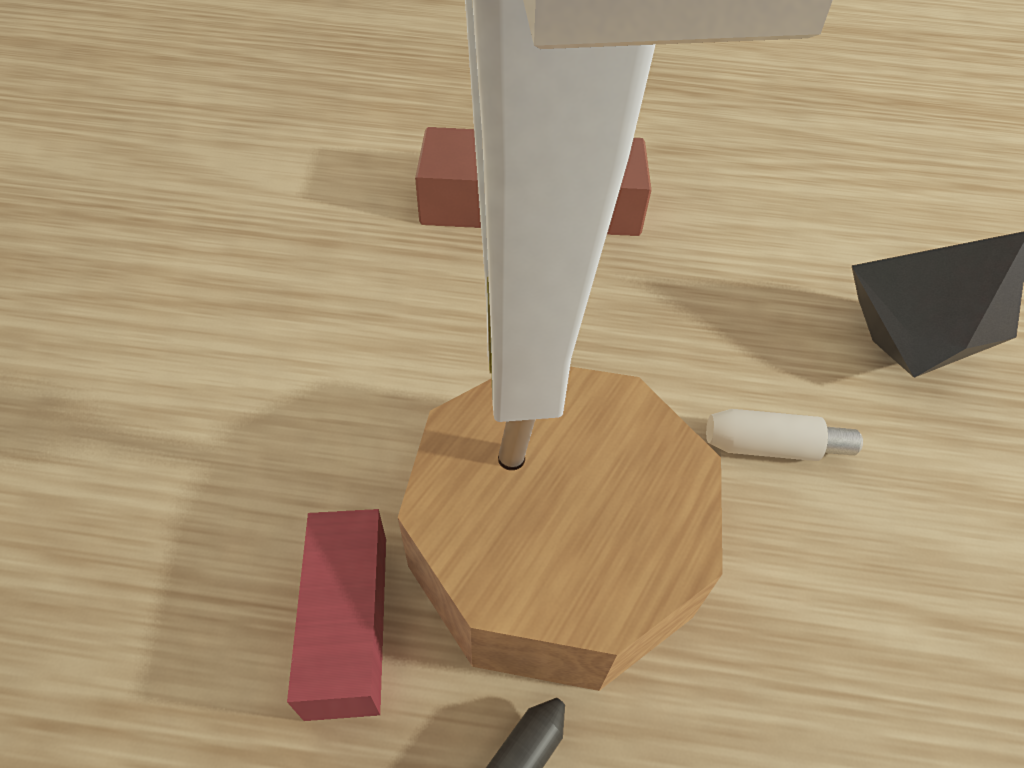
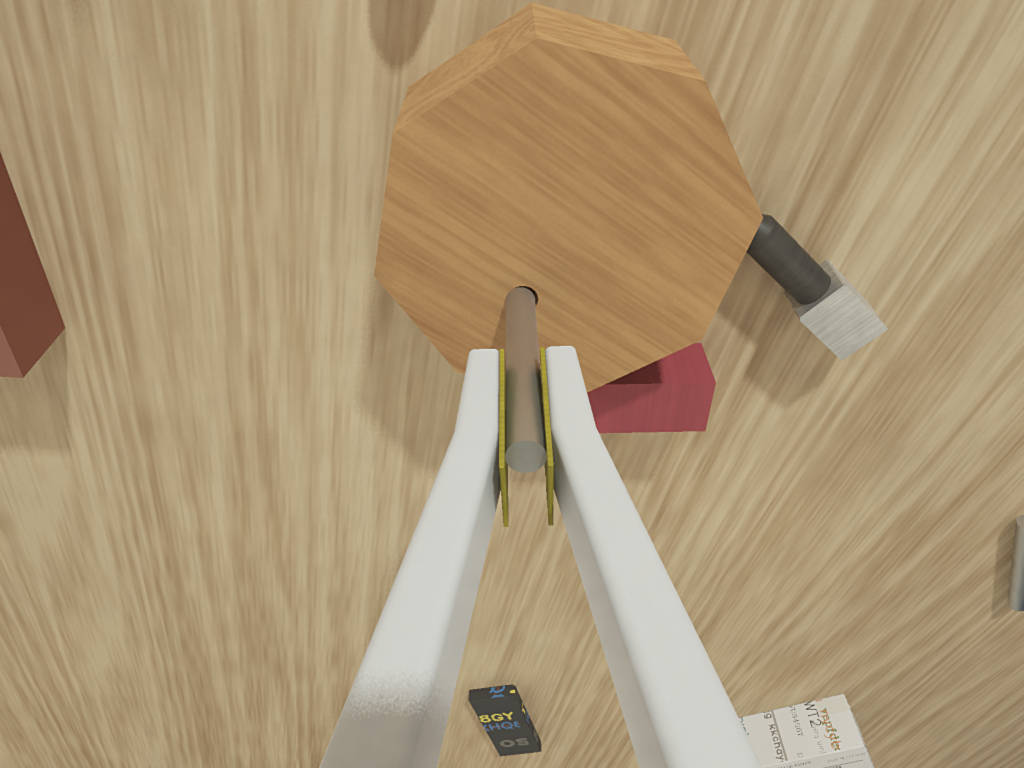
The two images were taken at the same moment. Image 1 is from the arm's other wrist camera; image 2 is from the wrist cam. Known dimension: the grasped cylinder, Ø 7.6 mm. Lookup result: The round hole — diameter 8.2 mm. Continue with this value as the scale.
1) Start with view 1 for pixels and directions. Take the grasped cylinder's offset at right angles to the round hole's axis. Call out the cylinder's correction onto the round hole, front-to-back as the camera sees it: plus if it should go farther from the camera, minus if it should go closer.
-0.6 mm

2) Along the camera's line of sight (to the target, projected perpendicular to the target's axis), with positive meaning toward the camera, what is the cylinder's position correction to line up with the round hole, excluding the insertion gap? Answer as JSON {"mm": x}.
{"mm": 0.6}

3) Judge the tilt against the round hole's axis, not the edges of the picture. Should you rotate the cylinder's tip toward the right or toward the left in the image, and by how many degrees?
Toward the right, 6°

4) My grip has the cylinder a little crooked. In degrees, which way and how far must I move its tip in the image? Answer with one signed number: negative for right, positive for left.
-6°
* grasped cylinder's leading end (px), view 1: [511, 455]
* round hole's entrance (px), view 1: [511, 458]
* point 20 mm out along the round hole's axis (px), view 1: [513, 419]
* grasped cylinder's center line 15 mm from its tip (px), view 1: [518, 426]
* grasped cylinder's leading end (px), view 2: [520, 300]
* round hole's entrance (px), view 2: [522, 299]
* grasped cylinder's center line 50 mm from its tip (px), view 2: [524, 413]
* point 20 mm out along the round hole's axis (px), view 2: [524, 345]
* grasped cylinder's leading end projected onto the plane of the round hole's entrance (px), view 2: [520, 299]
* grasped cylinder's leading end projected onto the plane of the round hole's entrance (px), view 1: [511, 456]

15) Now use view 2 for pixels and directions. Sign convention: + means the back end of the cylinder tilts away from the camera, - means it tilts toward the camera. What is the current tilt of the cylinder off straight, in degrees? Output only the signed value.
-6

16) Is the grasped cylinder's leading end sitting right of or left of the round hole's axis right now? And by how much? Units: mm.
left, 0.6 mm
